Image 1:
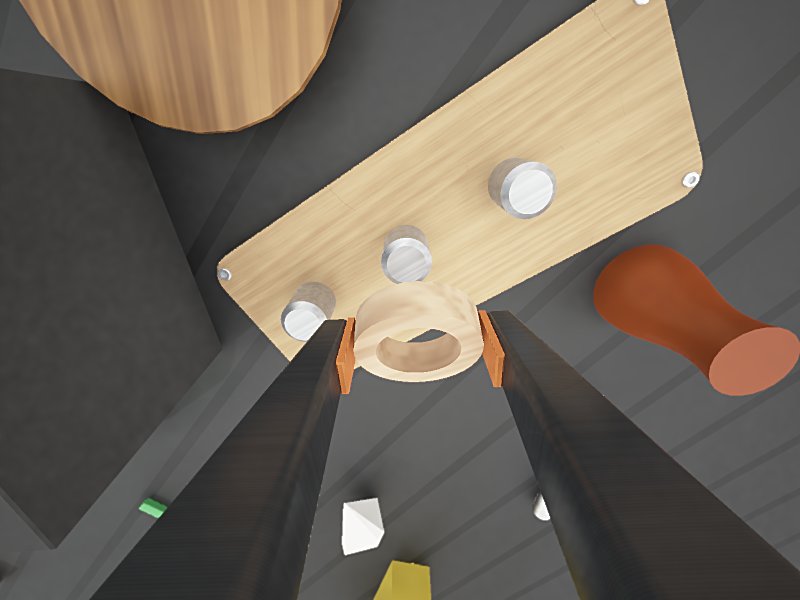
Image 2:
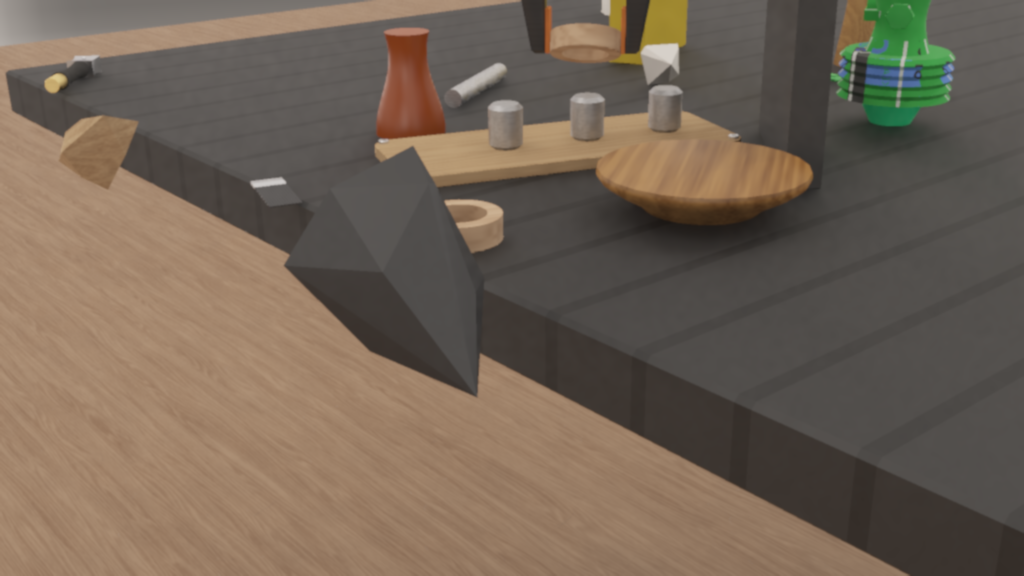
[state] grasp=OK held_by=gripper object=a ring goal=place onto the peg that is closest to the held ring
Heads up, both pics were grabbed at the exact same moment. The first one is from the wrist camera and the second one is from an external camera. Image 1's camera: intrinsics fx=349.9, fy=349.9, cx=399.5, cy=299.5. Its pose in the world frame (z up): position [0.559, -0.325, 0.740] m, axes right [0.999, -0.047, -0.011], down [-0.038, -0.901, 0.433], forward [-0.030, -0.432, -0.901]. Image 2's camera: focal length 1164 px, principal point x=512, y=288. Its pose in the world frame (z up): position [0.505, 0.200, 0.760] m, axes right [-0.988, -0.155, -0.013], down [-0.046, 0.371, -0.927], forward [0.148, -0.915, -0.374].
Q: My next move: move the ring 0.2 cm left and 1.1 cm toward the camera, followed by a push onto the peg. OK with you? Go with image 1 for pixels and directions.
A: No. Tilt the ring's back end 25° toward the camera, pivoting on its leading end. Then make that move, and guide it straight on.
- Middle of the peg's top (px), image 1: x=406, y=264
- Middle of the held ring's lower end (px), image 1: x=416, y=321
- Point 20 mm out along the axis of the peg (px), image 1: x=406, y=289
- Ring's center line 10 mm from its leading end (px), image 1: x=418, y=350
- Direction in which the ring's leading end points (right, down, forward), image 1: [-0.02, -0.77, 0.63]
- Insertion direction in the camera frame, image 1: [0.01, -0.43, 0.90]
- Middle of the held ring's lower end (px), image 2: x=585, y=54
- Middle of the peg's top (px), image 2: x=587, y=95
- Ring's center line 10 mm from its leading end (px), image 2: x=586, y=34
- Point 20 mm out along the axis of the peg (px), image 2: x=588, y=54
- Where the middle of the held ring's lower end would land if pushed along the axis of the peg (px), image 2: x=584, y=90
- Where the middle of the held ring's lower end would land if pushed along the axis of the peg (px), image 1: x=414, y=295
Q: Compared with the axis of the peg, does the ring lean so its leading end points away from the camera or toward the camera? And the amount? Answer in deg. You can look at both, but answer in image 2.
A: 25° toward
